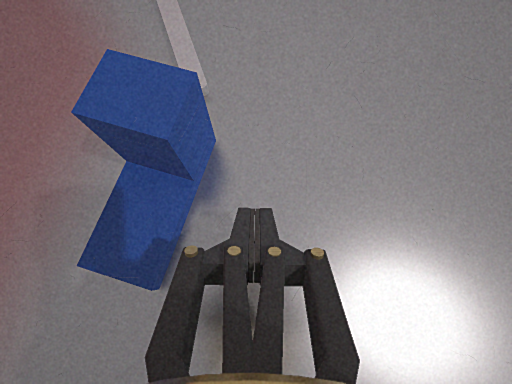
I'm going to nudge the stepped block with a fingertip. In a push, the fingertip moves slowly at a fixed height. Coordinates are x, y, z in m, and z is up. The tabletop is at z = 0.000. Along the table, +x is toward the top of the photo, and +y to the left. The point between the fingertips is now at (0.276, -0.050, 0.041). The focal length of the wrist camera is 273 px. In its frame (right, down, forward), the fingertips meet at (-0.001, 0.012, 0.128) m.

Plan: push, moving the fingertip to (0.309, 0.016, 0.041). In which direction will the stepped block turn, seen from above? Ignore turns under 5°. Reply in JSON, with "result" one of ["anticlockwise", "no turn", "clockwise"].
{"result": "no turn"}

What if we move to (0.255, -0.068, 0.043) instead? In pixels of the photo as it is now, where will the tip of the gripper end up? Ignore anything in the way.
(295, 262)

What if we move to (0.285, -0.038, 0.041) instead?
(231, 198)
